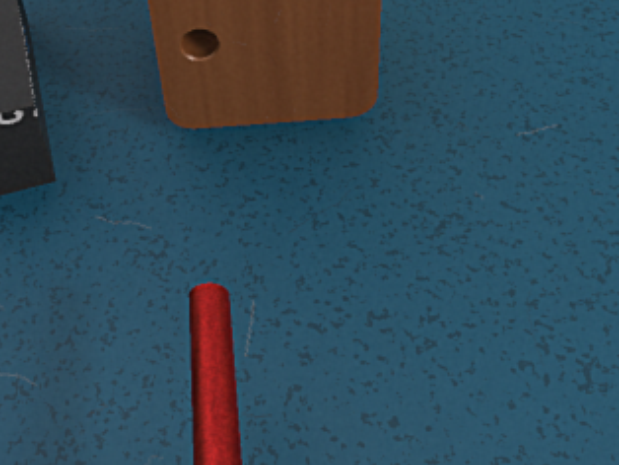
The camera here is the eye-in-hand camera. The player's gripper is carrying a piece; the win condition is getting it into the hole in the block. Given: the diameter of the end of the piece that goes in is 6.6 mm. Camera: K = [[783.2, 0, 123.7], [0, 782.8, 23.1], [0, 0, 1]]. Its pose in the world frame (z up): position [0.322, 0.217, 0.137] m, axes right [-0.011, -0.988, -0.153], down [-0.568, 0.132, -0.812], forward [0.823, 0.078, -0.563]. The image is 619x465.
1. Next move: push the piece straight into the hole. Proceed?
Yes. It's lined up and straight, so slide it straight in.

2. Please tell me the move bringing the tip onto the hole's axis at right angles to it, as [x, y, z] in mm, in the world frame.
[0.0, 0.3, 0.0]

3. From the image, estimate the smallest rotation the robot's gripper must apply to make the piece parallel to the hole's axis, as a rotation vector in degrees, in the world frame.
[0, 2, -1]
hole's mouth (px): [199, 45]
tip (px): [209, 295]
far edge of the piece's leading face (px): [209, 307]
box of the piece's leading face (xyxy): [188, 283, 229, 307]
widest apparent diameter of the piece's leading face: 41 px
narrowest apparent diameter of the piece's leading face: 24 px
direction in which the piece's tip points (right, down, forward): [0.04, -0.60, 0.80]
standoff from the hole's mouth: 68 mm
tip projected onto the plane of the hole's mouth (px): [200, 44]
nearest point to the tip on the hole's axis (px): [207, 295]
